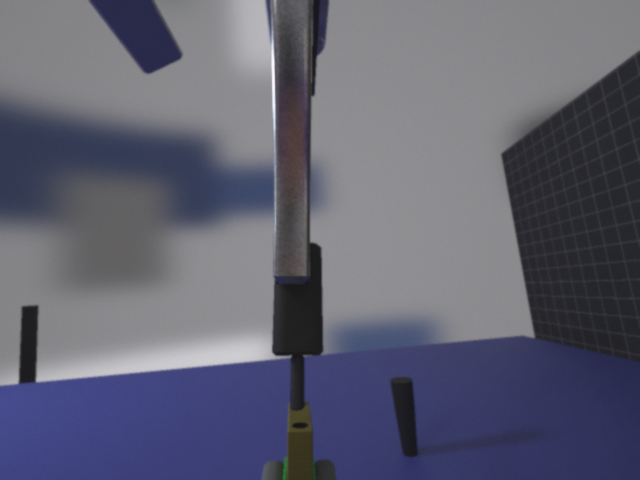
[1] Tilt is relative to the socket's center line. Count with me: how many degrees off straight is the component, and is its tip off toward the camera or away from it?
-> 9.7 degrees, toward the camera.
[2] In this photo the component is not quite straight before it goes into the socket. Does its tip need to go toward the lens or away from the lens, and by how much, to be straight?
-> Away from the lens, 9.7°
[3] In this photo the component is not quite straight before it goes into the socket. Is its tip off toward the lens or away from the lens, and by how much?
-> Toward the lens, 9.7°
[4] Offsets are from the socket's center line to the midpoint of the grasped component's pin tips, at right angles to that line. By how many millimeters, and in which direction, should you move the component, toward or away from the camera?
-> 1.8 mm toward the camera
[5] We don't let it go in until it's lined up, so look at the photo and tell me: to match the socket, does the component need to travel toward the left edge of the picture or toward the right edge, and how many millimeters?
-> Toward the right edge, 0.9 mm
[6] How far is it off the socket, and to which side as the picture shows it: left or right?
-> 0.9 mm to the left
